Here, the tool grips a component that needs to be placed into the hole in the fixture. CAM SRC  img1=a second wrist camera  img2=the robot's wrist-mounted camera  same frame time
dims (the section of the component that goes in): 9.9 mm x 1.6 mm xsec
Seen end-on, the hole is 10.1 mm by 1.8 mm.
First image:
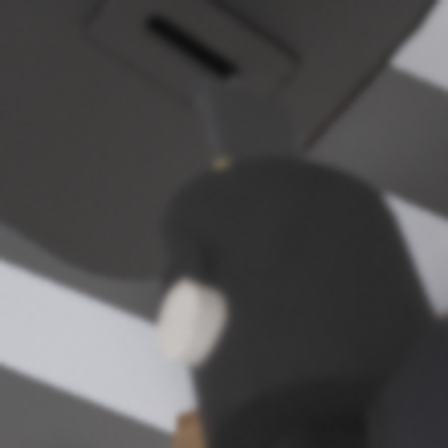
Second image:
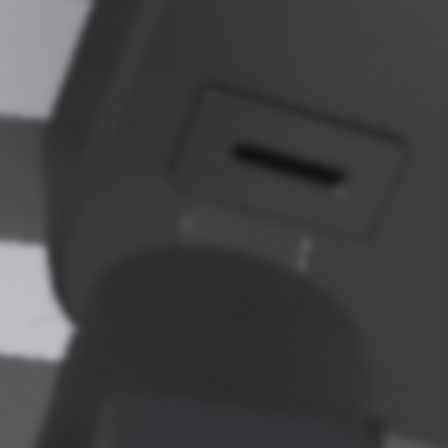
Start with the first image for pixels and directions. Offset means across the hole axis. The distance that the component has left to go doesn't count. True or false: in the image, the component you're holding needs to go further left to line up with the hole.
True
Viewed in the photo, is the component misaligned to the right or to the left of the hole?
Right
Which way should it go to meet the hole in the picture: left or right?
Left
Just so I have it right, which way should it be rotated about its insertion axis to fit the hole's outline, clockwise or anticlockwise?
Clockwise
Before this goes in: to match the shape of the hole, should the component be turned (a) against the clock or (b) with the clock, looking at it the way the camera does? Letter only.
b
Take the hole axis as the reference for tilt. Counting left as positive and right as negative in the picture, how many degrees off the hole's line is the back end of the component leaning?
-11°
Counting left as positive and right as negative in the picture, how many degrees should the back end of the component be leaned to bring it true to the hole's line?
11°
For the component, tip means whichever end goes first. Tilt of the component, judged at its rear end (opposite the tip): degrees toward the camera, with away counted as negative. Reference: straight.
-8°
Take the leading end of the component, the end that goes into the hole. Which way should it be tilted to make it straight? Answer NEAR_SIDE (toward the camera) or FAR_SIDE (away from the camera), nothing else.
FAR_SIDE
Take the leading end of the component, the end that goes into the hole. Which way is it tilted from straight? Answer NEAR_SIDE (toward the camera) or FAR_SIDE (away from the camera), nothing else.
NEAR_SIDE
